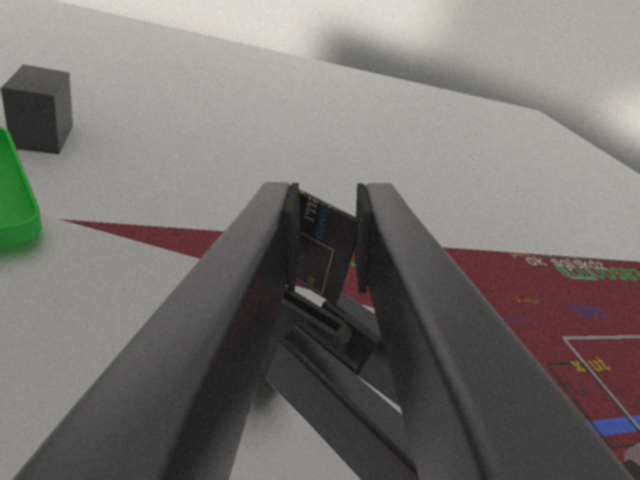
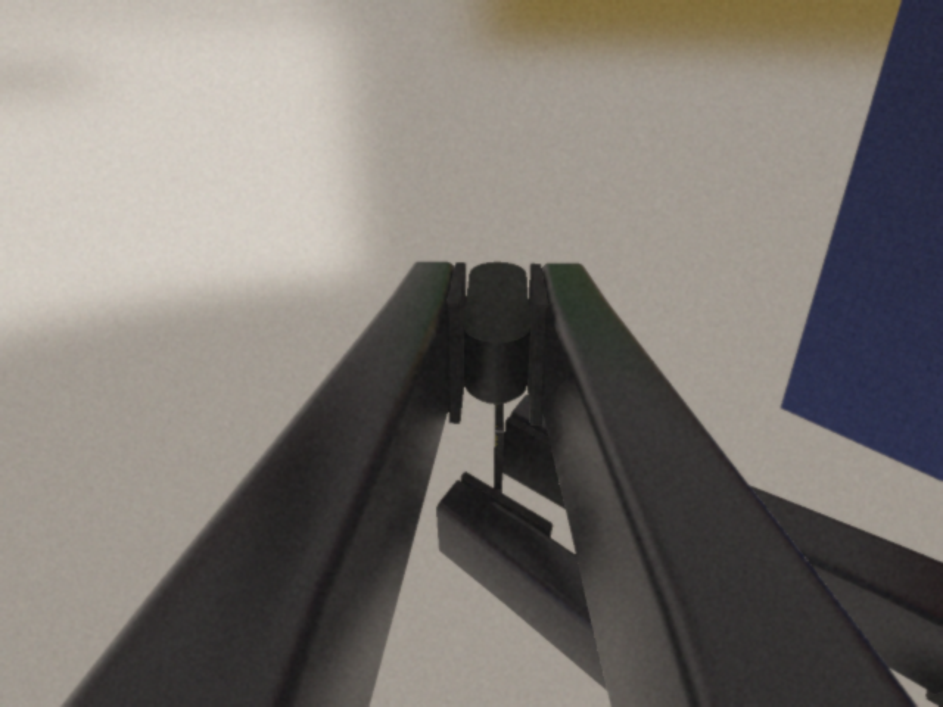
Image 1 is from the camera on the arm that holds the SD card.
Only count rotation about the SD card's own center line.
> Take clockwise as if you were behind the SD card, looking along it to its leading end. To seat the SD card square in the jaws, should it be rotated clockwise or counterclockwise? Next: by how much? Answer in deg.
Counterclockwise, 32.8°

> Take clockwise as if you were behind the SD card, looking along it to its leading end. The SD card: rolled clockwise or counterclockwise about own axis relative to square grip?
Clockwise

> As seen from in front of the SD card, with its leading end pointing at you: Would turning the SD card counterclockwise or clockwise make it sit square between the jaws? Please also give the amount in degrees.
Clockwise, 32.8°
